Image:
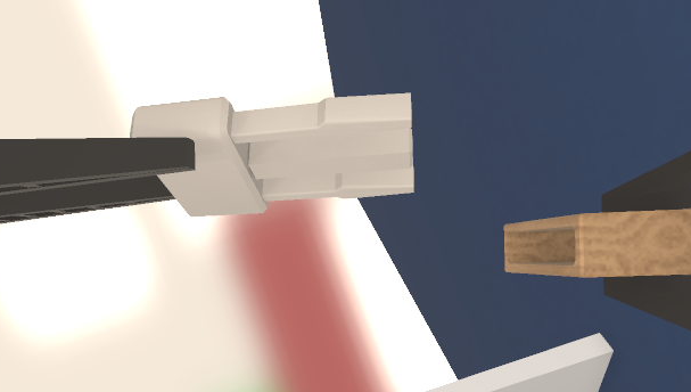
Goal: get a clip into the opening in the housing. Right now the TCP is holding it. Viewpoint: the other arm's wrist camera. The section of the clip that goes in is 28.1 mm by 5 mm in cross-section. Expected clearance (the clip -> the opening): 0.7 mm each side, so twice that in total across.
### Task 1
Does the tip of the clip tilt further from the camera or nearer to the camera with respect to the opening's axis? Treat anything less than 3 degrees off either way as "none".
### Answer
Nearer

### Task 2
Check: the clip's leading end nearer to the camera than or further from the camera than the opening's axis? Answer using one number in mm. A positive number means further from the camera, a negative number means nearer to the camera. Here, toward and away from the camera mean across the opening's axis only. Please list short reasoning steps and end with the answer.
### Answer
Tip at [412, 147], opening at [536, 247]
Gap along the axis ≈ 23.0 mm
Pushed straight in, it lands at [553, 140]
Its miss has a component of 15.9 px nearer to the camera
Scale that way ≈ 2.45 px/mm
Offset = 15.9 / 2.45 = 6.5 mm
Final answer: -6.5

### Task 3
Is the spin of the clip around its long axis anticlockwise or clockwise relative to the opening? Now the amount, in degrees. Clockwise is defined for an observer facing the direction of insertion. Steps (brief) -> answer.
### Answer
Across its tip, its midline runs from [412, 134] to [412, 160]
Matched to the opening, that would run from [412, 132] to [413, 161]
So it's rolled about 21° anticlockwise
Final answer: Anticlockwise, 21 degrees

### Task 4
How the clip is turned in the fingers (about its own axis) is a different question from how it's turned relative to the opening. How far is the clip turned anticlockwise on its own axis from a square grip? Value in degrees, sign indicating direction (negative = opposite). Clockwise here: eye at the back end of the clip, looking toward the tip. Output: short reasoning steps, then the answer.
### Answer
Across its tip, its midline runs from [412, 134] to [412, 160]
Square in the fingers, that would run from [412, 132] to [413, 161]
So it's rolled about 21° anticlockwise
Final answer: 21
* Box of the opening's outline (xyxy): [506, 225, 575, 265]
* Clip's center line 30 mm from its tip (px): [243, 161]
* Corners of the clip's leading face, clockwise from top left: [410, 91], [413, 170], [414, 193], [411, 119]
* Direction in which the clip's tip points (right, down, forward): [0.95, -0.02, -0.32]
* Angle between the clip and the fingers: 0 degrees
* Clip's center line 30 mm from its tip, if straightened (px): [237, 156]
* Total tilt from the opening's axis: 13 degrees
